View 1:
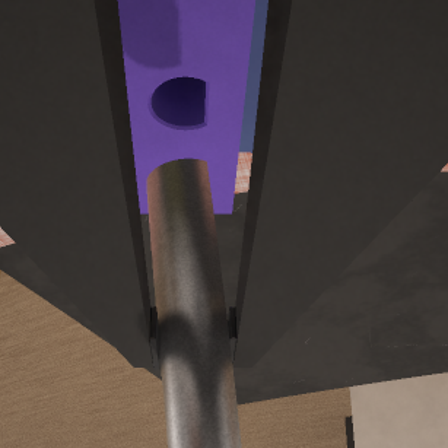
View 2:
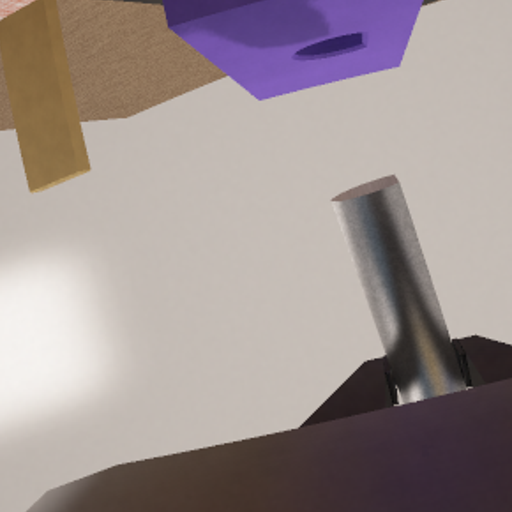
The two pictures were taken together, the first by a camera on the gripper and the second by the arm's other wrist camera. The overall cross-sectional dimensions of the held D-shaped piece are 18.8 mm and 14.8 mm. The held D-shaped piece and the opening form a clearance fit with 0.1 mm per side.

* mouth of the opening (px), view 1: (185, 104)
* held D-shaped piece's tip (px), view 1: (184, 181)
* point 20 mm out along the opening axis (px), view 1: (184, 151)
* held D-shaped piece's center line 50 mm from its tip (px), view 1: (204, 368)
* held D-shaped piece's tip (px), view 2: (372, 186)
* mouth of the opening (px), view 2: (338, 46)
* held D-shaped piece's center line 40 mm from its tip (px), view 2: (429, 353)
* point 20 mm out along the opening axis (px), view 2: (360, 136)
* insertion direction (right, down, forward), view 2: [-0.23, -0.96, -0.16]
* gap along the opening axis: 31.0 mm
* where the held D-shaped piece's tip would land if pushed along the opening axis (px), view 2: (338, 46)
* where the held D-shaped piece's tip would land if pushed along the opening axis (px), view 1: (185, 104)
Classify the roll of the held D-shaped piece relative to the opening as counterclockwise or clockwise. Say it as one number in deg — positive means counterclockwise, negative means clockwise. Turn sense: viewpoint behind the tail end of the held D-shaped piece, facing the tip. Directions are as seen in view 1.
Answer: +1
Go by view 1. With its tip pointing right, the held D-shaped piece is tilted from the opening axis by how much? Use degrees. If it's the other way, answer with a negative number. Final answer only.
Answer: -5
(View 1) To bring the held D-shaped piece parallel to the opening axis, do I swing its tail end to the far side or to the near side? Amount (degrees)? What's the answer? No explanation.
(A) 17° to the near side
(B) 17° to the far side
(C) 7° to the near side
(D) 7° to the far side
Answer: C
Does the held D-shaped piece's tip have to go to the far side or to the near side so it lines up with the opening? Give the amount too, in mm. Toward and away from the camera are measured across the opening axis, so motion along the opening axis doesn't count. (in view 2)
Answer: near side, 0.1 mm
